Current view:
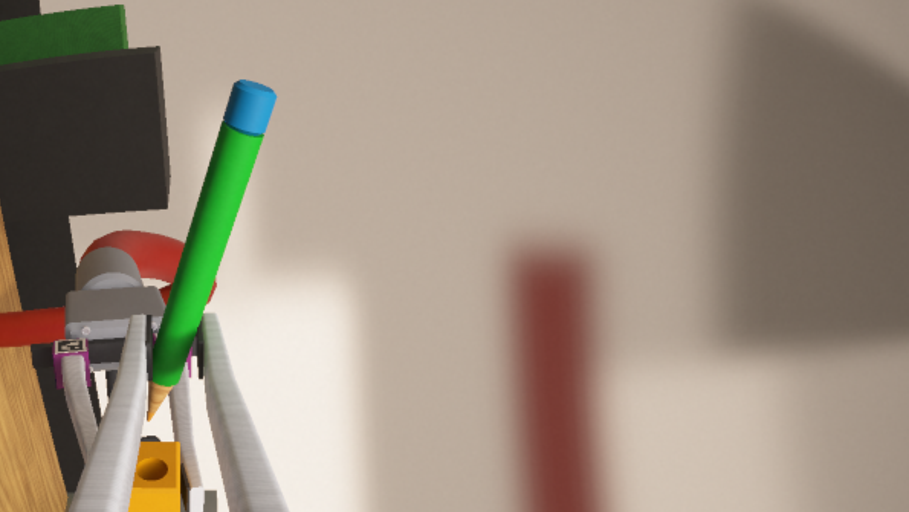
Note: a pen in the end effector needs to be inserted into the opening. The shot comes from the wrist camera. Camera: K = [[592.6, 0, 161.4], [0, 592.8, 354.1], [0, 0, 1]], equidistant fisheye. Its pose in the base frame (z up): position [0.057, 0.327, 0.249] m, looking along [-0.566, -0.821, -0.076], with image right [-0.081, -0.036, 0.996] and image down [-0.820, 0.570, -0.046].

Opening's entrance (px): (152, 469)
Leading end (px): (148, 420)
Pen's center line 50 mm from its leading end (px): (193, 282)
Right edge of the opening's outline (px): (168, 468)
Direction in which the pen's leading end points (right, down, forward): [-0.24, 0.75, 0.62]
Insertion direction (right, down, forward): [0.02, 0.82, 0.57]
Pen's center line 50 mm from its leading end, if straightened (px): (142, 269)
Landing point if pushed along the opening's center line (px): (150, 466)
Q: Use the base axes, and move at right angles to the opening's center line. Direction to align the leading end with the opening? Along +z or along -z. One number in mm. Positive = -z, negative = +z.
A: -0.6
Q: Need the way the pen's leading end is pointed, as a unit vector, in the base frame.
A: [-0.95, -0.07, -0.32]
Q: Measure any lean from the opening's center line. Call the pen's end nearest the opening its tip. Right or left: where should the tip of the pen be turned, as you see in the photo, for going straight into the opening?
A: right
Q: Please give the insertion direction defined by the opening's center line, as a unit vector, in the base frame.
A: [-1.00, 0.00, -0.06]
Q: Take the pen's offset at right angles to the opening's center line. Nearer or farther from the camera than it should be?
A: farther
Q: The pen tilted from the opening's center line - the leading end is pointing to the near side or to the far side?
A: Far side
